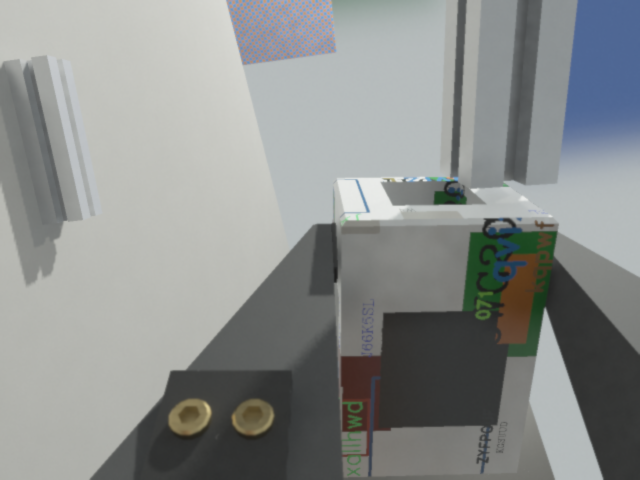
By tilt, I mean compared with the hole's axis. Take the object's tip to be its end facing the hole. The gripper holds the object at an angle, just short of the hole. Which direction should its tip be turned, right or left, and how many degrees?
Left, 2 degrees

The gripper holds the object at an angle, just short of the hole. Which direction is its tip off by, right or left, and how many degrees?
Right, 2 degrees

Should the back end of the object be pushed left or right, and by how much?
Right, 2°

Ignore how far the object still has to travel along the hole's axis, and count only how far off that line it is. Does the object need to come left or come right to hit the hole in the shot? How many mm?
Left, 14.7 mm

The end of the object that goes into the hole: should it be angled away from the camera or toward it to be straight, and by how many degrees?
Away from the camera, 2°

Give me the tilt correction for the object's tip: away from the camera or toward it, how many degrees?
Away from the camera, 2°
